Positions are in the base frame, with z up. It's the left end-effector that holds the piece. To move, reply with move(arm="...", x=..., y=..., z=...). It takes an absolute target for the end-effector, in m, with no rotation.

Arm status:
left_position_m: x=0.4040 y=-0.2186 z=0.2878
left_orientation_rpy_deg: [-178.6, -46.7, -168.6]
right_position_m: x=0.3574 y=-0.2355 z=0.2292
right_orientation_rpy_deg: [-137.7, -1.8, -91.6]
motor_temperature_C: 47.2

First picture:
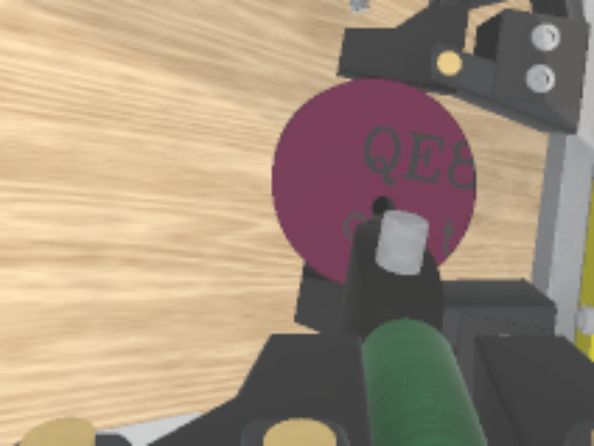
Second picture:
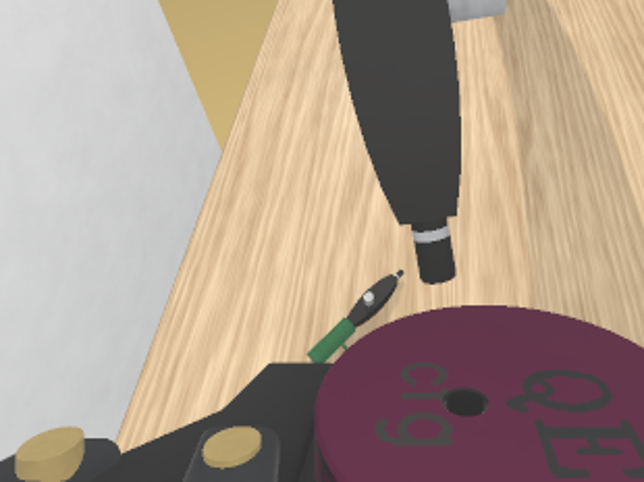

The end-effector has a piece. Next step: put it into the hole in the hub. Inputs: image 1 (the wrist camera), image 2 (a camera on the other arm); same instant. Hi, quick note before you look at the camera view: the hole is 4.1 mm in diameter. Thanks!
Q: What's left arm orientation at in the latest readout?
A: [-178.6, -46.7, -168.6]
